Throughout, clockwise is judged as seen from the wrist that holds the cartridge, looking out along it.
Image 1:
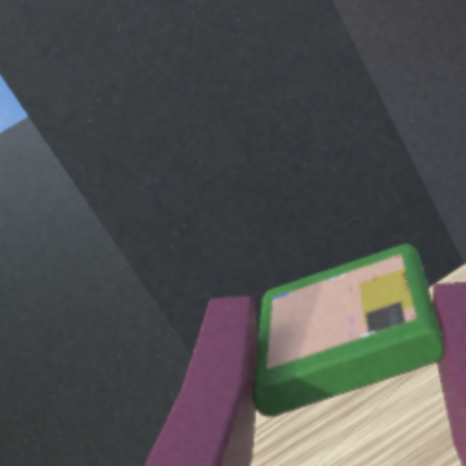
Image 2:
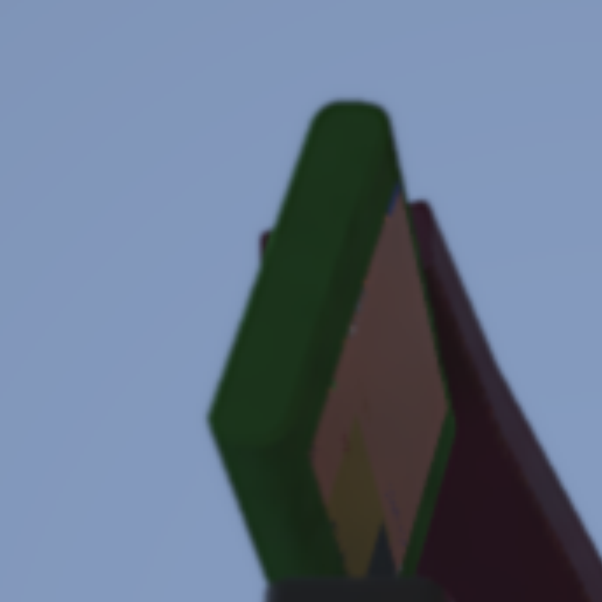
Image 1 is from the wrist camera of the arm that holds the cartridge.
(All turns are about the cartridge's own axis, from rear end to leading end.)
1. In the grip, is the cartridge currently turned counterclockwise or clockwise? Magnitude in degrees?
16° counterclockwise
